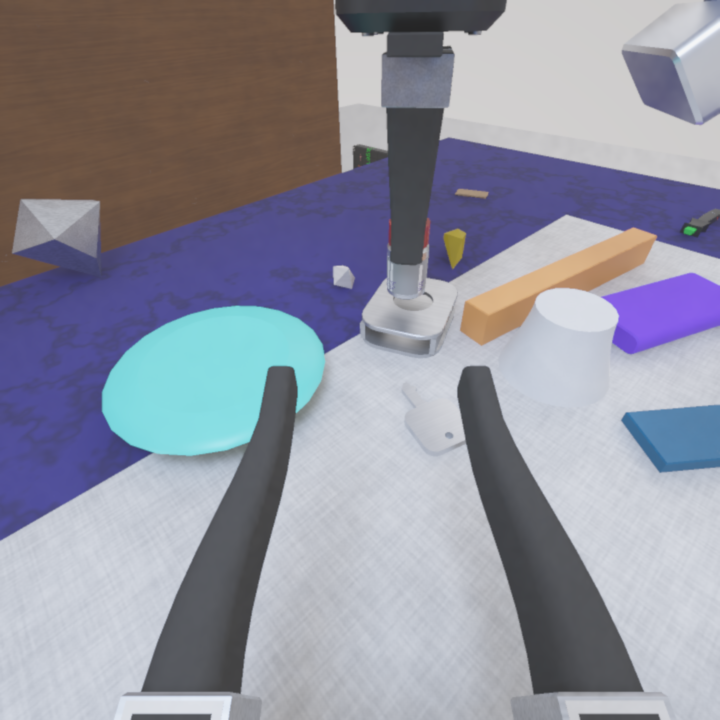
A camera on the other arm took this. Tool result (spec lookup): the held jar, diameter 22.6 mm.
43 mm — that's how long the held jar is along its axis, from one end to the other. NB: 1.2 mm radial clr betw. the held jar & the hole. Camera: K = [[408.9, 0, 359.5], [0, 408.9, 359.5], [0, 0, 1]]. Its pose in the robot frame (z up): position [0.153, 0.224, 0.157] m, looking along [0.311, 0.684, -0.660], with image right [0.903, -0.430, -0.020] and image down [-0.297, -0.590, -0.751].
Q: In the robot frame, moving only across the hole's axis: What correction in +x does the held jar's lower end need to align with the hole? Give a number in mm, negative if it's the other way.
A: 7.9

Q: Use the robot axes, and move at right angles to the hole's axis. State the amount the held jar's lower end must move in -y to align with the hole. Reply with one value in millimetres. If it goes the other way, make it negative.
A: -3.3

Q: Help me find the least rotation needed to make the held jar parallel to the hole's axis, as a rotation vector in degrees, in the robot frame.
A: [-2, 2, 0]

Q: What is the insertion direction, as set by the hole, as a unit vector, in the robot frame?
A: [0.00, 0.00, -1.00]

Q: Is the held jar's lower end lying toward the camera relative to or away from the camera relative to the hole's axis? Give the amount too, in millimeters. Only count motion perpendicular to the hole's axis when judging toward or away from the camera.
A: toward, 7.0 mm

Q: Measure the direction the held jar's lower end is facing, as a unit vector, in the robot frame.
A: [0.03, 0.04, -1.00]

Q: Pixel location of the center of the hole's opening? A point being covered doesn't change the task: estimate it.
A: (413, 299)

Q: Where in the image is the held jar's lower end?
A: (405, 290)

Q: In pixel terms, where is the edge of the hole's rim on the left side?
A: (393, 298)

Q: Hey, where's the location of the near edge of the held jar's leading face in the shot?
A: (404, 299)

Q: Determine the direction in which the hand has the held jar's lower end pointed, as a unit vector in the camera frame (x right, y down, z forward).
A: [0.03, 0.72, 0.69]

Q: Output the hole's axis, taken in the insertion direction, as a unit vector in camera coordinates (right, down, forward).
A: [0.02, 0.75, 0.66]

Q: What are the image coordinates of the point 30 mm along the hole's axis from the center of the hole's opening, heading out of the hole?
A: (416, 255)

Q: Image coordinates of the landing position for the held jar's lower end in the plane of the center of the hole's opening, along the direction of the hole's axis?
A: (404, 305)

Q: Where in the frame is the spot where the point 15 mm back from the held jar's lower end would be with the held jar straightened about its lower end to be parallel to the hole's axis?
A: (407, 268)

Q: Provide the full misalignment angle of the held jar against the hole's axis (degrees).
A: 3 degrees
